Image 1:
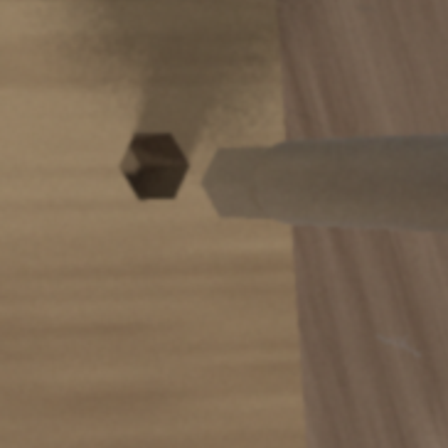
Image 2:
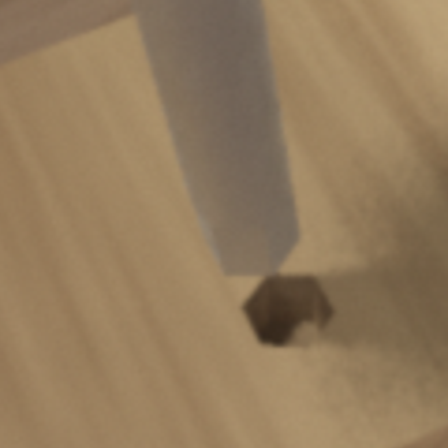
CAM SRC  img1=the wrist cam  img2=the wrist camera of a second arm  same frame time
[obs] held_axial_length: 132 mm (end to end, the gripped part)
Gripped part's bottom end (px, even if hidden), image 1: (234, 182)
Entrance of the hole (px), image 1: (154, 166)
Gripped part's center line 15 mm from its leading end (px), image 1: (324, 182)
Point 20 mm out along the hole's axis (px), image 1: (255, 149)
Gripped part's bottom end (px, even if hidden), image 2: (252, 240)
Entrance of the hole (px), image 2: (288, 309)
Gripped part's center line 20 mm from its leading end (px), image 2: (224, 119)
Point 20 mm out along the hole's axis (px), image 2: (284, 204)
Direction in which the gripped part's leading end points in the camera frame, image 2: [0.08, 0.48, 0.88]
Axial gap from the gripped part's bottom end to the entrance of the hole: 16.0 mm
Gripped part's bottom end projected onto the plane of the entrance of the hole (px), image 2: (258, 321)
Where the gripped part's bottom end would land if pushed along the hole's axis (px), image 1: (155, 192)
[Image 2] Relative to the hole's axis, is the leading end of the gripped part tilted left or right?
Right
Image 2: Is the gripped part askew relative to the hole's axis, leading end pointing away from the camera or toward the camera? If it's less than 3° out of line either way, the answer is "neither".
neither
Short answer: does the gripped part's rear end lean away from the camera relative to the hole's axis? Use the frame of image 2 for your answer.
No
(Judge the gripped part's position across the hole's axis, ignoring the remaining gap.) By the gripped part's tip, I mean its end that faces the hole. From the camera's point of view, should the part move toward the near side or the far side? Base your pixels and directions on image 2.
Toward the far side.
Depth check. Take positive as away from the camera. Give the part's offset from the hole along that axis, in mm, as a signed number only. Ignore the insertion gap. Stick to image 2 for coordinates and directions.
-1.1
